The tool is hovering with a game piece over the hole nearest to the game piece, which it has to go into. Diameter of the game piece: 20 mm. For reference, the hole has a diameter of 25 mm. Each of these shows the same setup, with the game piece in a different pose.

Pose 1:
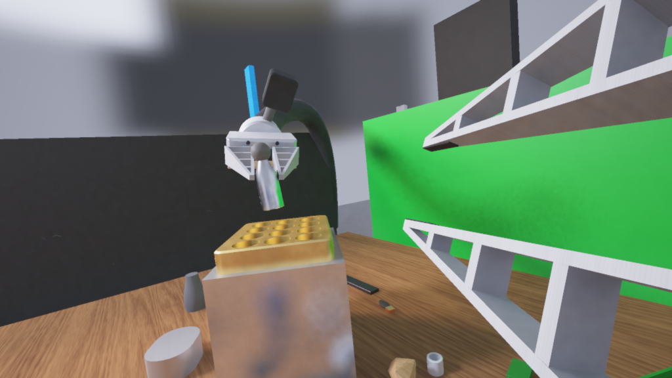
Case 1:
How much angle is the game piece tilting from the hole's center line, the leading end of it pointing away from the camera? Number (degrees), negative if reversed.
0
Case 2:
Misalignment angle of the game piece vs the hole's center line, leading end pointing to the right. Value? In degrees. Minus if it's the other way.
+6
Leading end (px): (273, 207)
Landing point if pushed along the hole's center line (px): (277, 239)
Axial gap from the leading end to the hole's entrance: 30 mm

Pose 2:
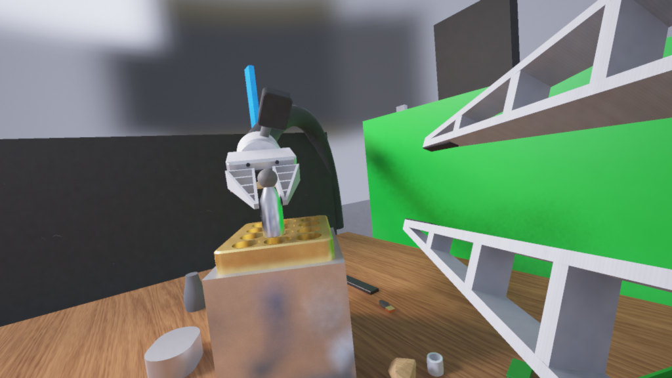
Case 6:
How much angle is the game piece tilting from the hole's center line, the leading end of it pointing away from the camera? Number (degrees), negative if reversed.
0
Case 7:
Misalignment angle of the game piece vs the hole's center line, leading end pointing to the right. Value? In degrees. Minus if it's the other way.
0
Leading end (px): (274, 234)
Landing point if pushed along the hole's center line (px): (275, 240)
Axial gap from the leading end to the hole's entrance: 5 mm

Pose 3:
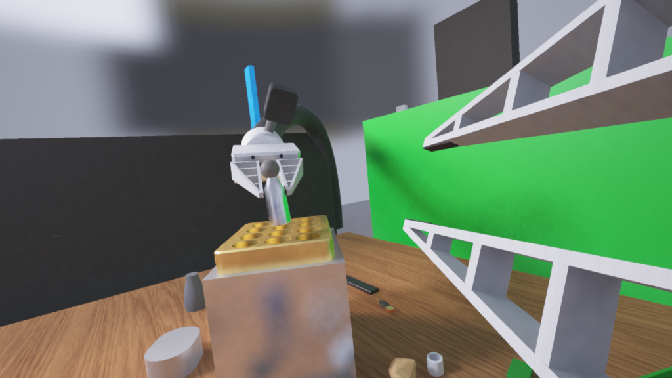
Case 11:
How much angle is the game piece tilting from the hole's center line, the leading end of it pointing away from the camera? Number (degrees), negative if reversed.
+1
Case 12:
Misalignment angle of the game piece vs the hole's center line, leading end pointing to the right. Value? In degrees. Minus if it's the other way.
+5
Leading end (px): (281, 223)
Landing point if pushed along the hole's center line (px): (282, 237)
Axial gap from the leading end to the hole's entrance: 14 mm

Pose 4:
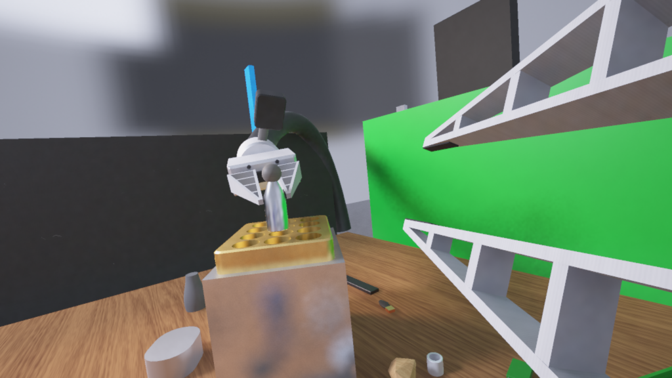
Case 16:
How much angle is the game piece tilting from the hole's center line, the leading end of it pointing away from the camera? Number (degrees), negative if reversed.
0
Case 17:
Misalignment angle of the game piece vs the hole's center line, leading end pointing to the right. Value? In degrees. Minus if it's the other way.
0
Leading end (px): (278, 229)
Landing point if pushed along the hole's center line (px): (279, 239)
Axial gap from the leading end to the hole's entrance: 10 mm

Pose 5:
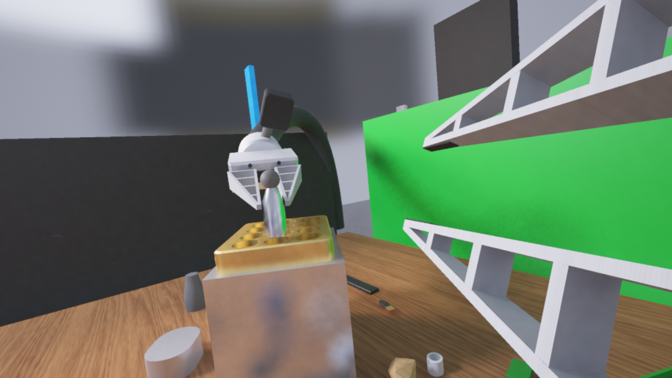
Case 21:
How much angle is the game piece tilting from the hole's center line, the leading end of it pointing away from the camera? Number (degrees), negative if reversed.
0
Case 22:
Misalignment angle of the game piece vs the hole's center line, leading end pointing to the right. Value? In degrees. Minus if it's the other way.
0
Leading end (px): (276, 235)
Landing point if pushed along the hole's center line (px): (277, 240)
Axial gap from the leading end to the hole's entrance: 4 mm

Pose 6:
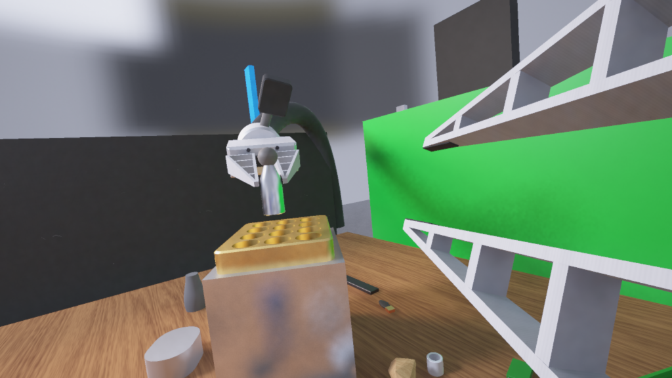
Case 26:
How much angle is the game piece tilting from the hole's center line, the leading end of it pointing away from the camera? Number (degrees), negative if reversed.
0
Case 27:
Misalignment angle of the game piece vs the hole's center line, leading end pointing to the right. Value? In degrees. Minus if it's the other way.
0
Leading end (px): (274, 213)
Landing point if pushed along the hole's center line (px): (277, 239)
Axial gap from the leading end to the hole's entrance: 25 mm

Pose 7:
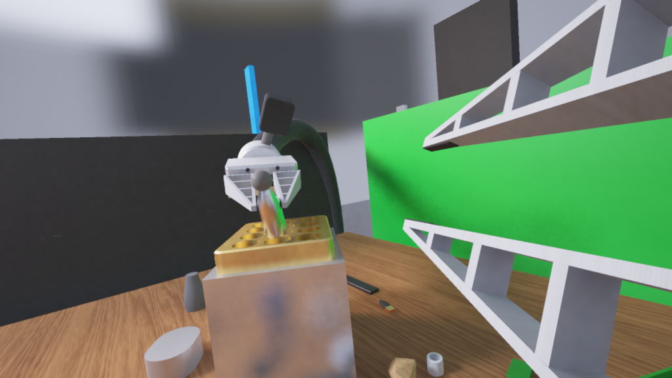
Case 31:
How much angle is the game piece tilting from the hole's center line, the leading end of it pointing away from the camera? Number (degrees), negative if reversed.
+19
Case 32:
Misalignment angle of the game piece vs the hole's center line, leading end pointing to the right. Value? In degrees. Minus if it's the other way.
+8
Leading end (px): (276, 232)
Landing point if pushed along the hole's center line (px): (277, 240)
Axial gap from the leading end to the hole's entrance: 8 mm

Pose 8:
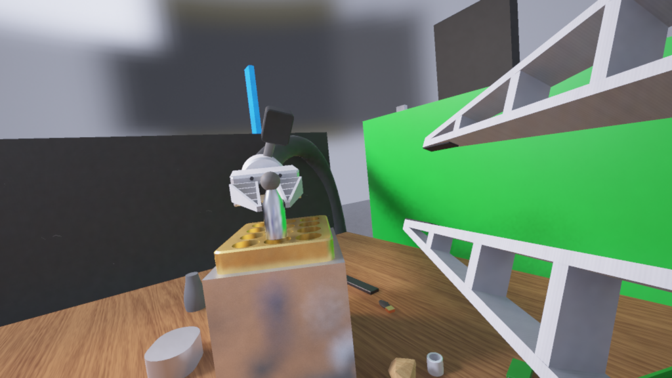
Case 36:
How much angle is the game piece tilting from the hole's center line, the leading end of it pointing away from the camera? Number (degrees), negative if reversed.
0
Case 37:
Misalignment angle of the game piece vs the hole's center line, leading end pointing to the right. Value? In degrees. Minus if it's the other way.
0
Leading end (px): (277, 237)
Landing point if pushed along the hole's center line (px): (277, 240)
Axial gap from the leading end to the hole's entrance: 3 mm
